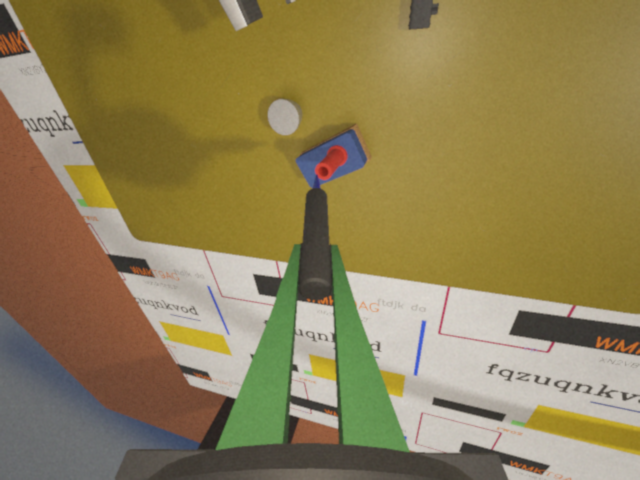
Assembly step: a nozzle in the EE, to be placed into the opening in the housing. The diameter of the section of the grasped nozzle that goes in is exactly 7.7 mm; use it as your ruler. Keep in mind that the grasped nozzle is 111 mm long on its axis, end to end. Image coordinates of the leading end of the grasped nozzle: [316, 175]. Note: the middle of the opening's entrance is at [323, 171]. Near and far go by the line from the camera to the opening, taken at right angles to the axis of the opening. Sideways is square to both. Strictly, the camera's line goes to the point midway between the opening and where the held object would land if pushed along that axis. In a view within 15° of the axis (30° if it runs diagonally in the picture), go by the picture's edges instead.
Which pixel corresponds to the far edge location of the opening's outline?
[320, 175]

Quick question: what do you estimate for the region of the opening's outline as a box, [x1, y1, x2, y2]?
[318, 166, 328, 176]

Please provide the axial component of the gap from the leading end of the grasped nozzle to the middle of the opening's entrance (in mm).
10.4 mm

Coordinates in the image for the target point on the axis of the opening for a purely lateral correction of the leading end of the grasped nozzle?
[318, 177]

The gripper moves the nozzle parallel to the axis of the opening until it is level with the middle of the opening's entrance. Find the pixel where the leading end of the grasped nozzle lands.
[321, 169]

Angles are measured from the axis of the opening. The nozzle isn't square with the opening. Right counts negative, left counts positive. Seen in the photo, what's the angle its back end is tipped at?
-17°

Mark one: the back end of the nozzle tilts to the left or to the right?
right
